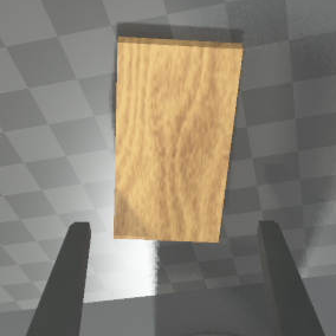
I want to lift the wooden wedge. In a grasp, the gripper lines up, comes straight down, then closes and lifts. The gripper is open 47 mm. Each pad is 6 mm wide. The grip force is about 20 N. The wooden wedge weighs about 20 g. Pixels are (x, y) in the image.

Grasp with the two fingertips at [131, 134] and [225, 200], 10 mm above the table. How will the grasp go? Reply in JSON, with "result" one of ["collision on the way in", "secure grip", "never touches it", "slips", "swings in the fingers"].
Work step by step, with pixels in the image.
Way in: a finger hits the wooden wedge at [125, 144].
Answer: {"result": "collision on the way in"}
